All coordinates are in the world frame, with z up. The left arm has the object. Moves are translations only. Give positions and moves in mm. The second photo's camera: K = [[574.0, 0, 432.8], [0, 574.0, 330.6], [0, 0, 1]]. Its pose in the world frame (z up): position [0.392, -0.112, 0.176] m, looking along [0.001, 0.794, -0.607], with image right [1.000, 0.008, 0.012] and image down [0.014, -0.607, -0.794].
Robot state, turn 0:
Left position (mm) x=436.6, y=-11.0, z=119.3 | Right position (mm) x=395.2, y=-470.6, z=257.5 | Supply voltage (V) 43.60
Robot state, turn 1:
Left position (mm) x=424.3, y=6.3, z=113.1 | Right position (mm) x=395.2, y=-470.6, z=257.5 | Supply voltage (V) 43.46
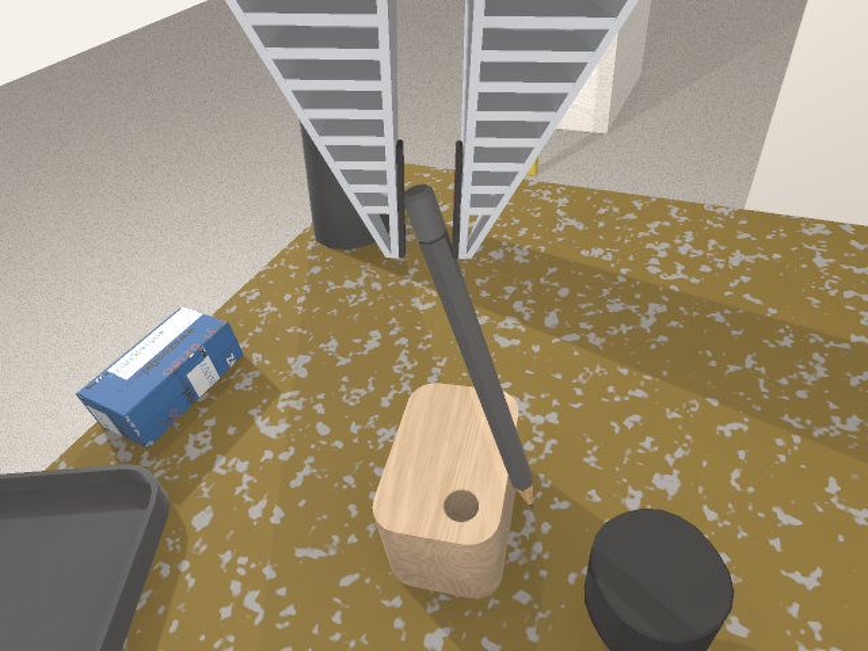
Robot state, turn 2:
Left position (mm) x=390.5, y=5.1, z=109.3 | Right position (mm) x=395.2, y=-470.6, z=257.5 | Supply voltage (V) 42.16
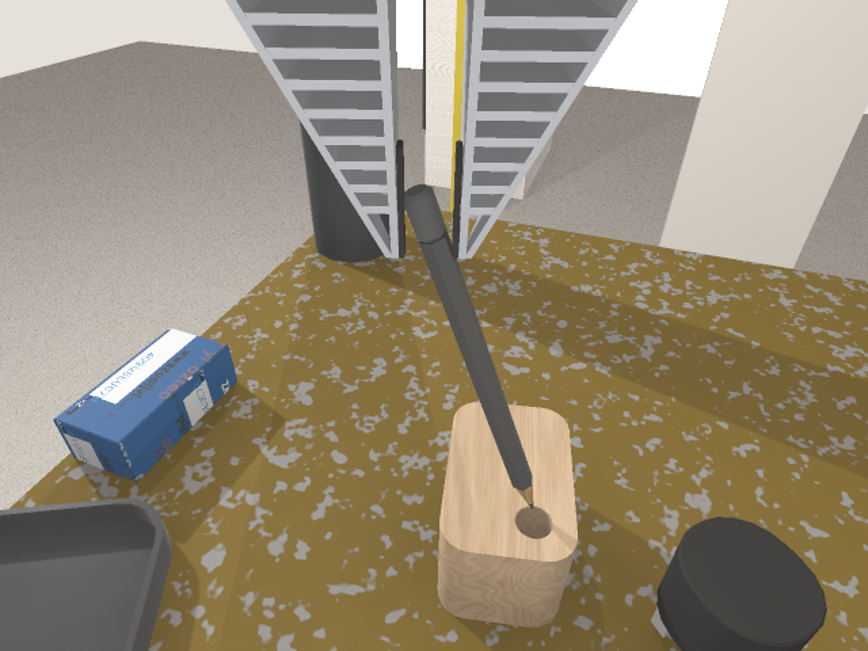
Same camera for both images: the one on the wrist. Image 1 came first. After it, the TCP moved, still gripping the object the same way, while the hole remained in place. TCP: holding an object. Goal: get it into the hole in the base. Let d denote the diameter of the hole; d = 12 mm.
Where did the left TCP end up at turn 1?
x=424.3, y=6.3, z=113.1

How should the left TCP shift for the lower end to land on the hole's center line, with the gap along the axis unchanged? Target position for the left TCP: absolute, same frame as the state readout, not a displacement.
x=390.7, y=0.9, z=109.3
